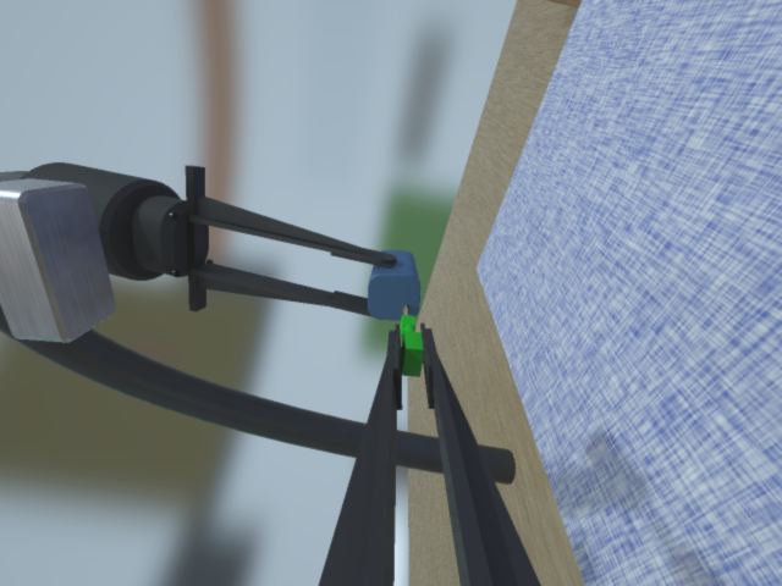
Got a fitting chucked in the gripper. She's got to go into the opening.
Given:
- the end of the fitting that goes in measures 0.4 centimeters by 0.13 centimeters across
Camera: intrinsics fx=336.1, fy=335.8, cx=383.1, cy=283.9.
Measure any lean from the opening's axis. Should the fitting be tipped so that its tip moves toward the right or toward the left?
Its tip should move toward the right.
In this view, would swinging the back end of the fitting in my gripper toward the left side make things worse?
No
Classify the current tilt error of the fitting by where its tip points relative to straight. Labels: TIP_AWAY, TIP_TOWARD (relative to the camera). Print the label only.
TIP_TOWARD
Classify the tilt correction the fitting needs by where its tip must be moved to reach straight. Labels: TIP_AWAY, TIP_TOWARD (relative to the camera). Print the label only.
TIP_AWAY
